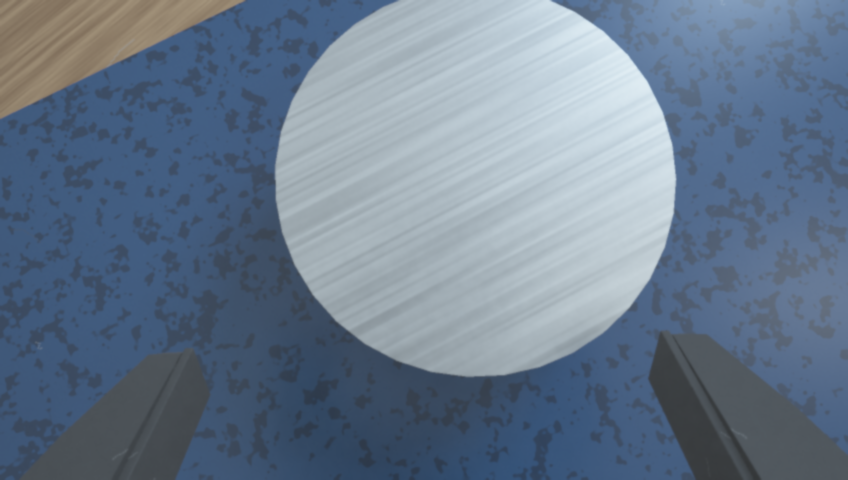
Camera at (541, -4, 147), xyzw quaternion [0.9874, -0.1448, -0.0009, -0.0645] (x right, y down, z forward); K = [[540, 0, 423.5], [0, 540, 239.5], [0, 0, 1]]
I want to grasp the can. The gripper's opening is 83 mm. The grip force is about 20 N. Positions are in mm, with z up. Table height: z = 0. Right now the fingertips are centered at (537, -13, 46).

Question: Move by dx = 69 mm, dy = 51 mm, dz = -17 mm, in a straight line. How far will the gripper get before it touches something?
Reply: About 37 mm

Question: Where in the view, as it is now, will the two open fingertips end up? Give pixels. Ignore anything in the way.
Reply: (469, 59) and (832, 42)

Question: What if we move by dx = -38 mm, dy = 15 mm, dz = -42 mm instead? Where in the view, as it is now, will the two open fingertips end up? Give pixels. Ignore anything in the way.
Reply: (121, 340) and (434, 328)

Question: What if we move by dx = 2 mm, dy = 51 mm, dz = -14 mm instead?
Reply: (185, 134) and (558, 118)
